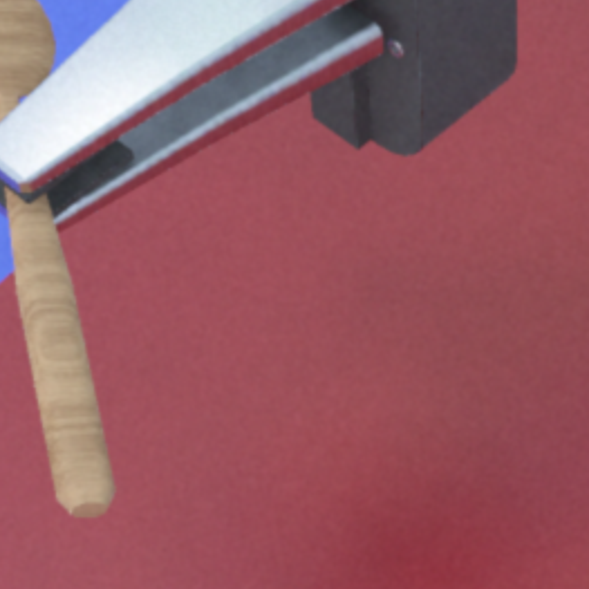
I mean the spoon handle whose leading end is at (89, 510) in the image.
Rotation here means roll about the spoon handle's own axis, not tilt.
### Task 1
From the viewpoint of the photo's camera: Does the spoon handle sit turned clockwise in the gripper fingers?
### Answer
yes

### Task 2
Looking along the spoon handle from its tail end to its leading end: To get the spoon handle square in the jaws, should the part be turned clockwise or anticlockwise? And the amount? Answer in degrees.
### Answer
17° clockwise

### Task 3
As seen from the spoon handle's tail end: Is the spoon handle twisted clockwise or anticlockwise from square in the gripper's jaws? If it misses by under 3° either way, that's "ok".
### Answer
anticlockwise

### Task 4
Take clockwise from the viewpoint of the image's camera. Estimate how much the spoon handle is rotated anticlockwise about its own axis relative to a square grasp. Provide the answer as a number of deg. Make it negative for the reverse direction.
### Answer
-17
